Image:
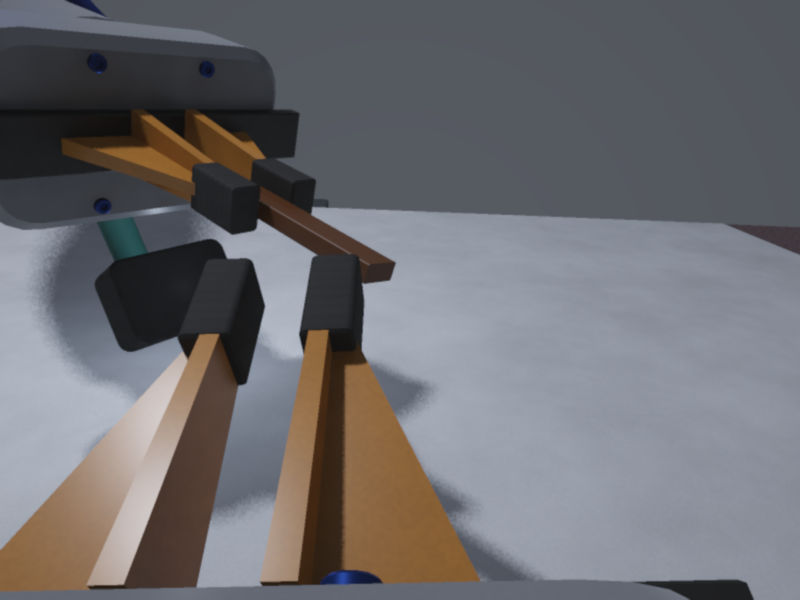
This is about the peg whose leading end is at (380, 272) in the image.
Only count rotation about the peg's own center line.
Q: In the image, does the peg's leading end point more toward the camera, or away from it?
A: Toward
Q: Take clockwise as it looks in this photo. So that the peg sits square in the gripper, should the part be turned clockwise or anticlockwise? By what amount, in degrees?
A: 9° anticlockwise
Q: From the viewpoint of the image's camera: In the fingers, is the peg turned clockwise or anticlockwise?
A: Clockwise
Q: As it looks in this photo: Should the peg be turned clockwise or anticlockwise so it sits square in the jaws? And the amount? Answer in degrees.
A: 9° anticlockwise
